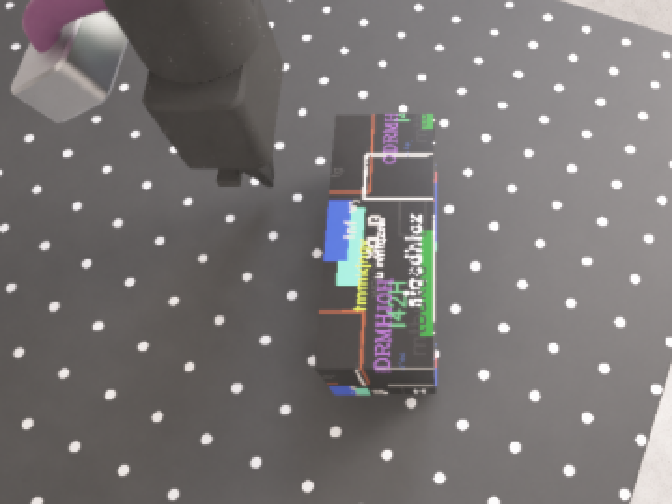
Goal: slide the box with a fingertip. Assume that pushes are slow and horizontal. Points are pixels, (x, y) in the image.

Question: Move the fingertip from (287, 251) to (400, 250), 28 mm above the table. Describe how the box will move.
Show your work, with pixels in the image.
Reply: In the image, it goes mostly right.
The center of mass is at (385, 252).
The push's line passes through the center of mass.
Pushing right, through the center of mass, slides it with almost no turn.
Answer: It slides along with almost no turn.
